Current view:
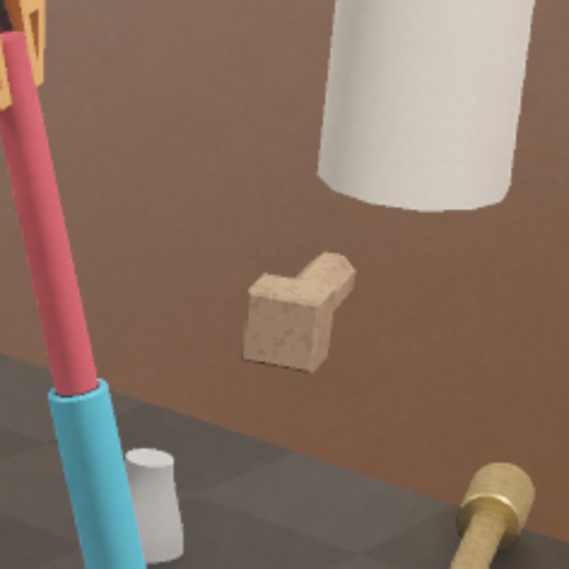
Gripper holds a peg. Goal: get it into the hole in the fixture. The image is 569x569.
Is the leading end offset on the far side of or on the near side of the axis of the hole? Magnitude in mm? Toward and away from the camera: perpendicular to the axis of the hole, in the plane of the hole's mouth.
far side, 0.3 mm

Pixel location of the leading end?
(76, 387)

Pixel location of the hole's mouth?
(77, 388)

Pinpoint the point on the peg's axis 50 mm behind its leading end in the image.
(24, 140)

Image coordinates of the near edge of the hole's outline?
(78, 396)

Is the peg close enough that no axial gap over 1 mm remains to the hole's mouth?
yes

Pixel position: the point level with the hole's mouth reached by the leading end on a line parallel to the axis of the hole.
(76, 387)
